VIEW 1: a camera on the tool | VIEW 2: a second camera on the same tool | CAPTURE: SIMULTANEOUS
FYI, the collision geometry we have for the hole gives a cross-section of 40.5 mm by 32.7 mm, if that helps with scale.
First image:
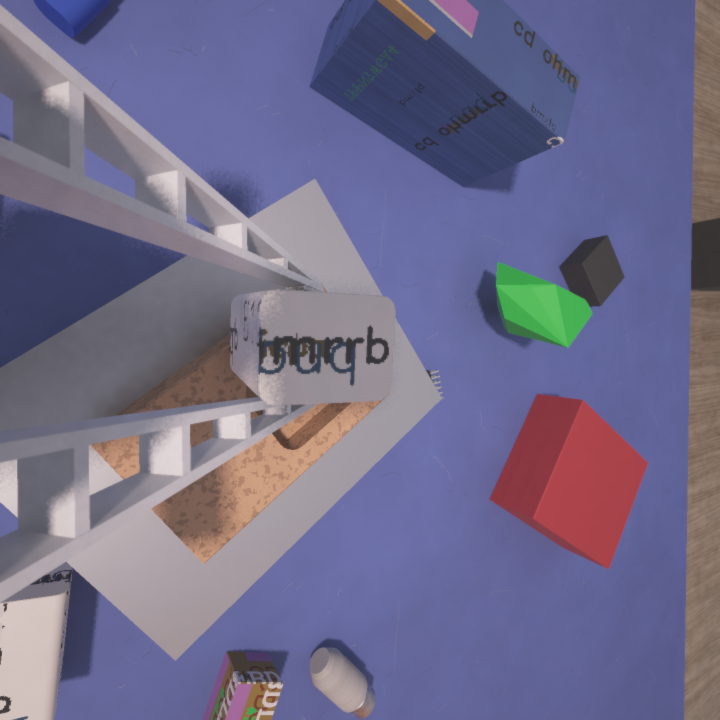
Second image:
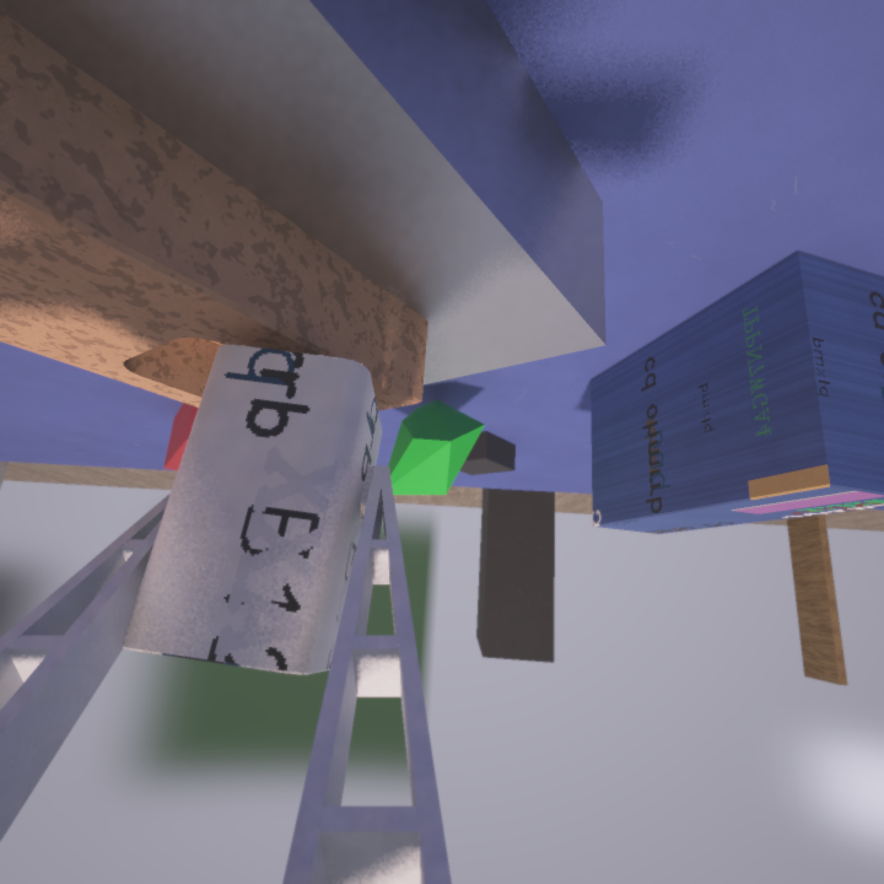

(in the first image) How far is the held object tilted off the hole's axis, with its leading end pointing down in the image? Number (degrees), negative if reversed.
-5

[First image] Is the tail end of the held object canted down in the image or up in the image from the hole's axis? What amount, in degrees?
down, 5°

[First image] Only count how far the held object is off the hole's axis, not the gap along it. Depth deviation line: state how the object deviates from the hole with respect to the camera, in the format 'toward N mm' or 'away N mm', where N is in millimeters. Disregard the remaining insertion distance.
toward 14.8 mm

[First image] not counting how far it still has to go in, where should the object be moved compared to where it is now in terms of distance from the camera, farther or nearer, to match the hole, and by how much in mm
farther, 14.8 mm

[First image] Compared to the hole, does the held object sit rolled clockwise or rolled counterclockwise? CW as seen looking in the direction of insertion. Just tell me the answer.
clockwise

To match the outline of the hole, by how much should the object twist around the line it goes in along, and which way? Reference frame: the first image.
Anticlockwise, 36°.

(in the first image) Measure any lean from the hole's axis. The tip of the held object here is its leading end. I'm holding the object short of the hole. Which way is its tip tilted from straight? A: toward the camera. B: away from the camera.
B

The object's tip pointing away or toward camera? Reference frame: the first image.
away
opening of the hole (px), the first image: (307, 389)
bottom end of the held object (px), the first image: (282, 336)
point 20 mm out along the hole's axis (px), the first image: (329, 395)
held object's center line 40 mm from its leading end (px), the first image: (318, 345)
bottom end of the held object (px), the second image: (310, 396)
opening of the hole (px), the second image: (237, 384)
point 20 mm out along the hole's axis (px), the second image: (222, 470)
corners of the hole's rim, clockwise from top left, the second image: (111, 366), (194, 331), (352, 402), (266, 420)
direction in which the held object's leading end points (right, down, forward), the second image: [0.14, -0.92, 0.36]
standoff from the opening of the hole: 5.9 mm
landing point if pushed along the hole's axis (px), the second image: (313, 369)
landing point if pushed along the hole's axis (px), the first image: (276, 336)
